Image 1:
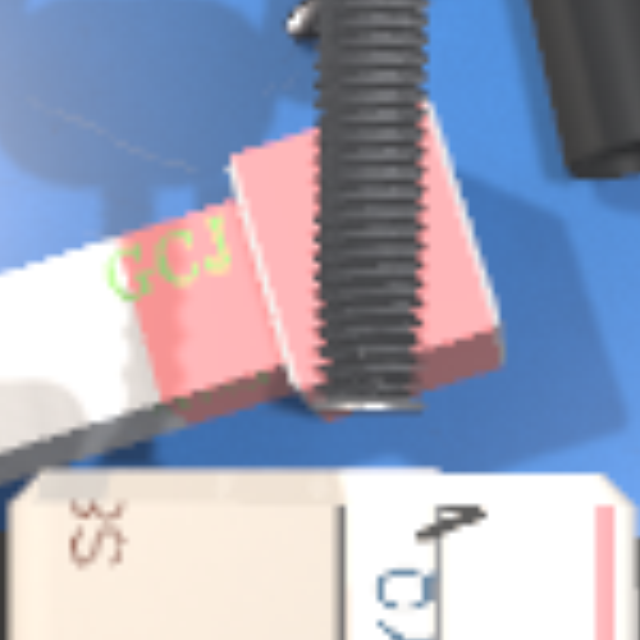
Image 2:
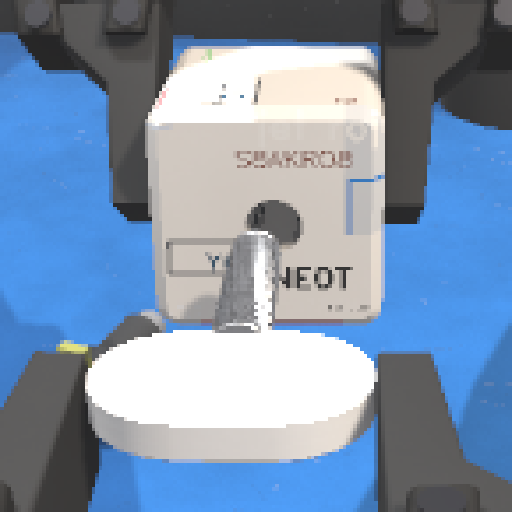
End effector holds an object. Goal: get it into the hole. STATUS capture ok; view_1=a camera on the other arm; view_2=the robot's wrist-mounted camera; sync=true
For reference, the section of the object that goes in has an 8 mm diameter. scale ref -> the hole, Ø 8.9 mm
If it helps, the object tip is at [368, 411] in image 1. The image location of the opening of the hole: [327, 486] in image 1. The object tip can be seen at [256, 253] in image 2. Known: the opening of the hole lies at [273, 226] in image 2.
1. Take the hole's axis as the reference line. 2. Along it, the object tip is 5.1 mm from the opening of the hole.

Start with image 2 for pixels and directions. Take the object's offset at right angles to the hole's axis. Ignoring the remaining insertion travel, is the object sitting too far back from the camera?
Yes.
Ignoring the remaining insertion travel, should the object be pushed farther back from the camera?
No.
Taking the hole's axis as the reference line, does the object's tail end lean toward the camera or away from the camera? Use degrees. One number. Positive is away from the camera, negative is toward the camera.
-3
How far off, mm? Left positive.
2.0 mm
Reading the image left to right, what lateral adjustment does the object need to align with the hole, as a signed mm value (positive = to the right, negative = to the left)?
+2.0 mm
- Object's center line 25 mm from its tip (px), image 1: [372, 39]
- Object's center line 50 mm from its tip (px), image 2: [227, 417]
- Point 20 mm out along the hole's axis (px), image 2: [266, 283]
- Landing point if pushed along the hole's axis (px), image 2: [258, 239]
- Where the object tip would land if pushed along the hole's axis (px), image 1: [367, 488]
